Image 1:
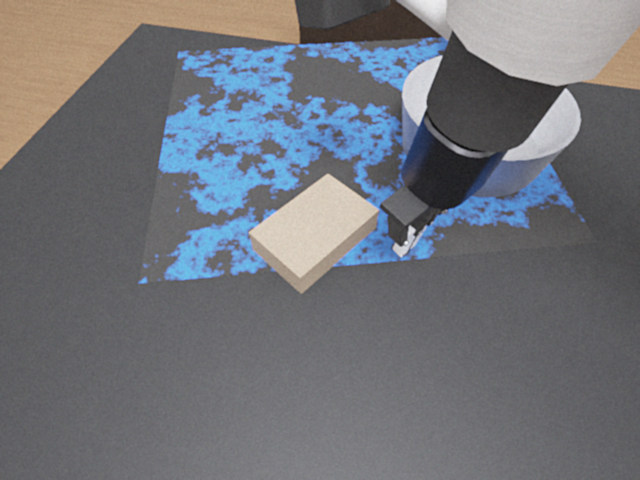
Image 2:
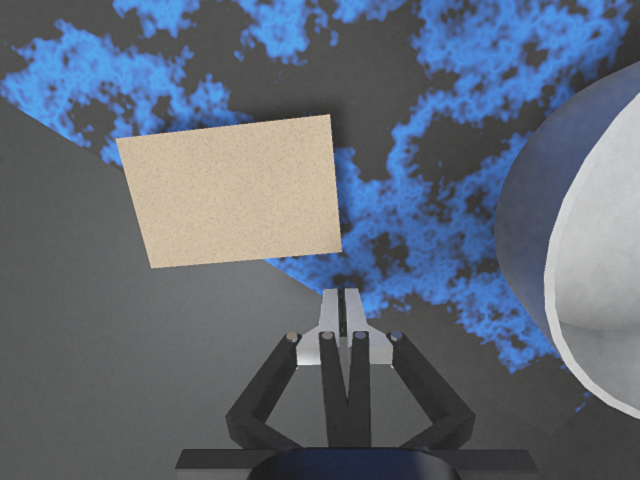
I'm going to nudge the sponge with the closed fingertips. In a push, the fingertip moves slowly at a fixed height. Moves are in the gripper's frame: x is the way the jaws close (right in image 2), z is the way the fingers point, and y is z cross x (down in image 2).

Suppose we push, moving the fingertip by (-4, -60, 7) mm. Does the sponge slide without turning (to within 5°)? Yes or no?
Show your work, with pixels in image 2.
The push goes from (341, 296) to (330, 185).
In image 2, it goes mostly up.
The center of mass is at (241, 193).
The push's line passes right of the center of mass.
Pushing up, right of the center of mass, turns it counterclockwise.
Answer: No

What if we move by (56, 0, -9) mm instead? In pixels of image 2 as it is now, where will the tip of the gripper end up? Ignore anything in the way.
(451, 304)
